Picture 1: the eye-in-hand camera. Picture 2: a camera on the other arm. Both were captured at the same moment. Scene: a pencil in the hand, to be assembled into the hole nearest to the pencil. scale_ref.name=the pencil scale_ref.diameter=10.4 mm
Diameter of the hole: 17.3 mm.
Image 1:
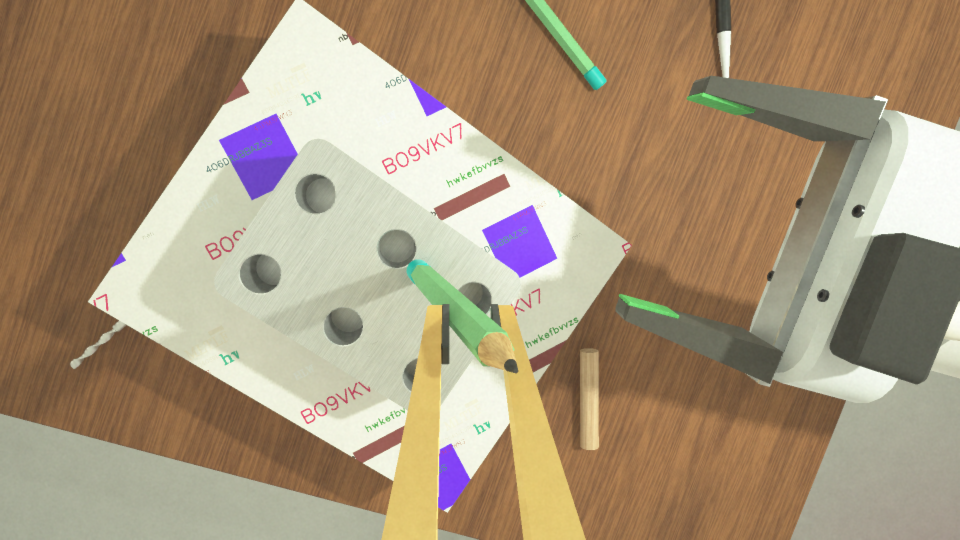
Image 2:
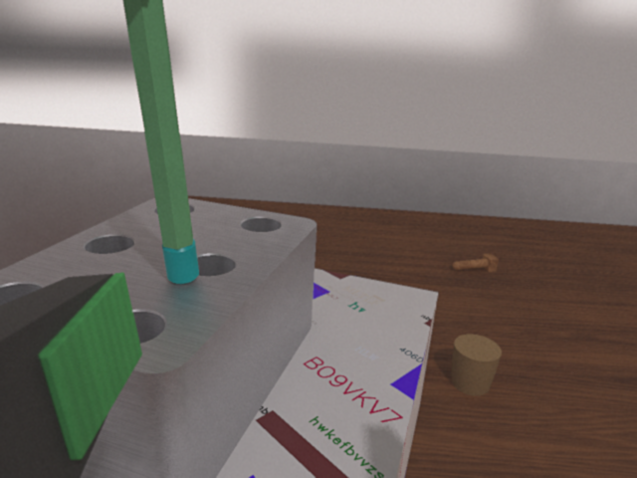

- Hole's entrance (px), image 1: (396, 249)
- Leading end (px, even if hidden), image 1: (417, 270)
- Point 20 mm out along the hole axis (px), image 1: (396, 252)
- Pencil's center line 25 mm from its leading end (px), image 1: (427, 280)
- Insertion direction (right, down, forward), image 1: [-0.15, -0.10, 0.98]
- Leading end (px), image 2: (183, 276)
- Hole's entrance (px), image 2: (210, 264)
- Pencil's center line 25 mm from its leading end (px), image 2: (173, 210)
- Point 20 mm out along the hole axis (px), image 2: (208, 211)
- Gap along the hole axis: 0.7 mm
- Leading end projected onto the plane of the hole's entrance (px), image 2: (183, 278)
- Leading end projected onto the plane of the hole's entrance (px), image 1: (417, 270)
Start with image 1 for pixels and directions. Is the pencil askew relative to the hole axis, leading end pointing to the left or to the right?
Left
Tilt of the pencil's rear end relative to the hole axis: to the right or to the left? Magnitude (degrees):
7° right
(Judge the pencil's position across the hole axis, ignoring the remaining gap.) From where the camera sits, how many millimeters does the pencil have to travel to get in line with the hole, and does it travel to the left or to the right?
9.2 mm, to the left
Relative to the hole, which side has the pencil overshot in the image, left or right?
Right
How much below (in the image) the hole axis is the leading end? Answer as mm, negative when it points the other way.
9.7
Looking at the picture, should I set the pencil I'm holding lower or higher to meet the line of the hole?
higher
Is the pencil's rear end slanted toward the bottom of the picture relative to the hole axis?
Yes
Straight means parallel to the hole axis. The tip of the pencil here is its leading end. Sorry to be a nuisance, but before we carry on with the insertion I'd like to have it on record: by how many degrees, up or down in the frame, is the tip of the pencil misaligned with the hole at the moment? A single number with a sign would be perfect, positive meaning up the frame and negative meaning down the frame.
+4°
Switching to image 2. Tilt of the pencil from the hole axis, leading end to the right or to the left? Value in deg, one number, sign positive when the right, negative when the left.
3
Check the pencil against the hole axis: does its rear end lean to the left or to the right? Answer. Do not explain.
Left
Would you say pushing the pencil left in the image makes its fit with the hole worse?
Yes
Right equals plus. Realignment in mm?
9.3 mm
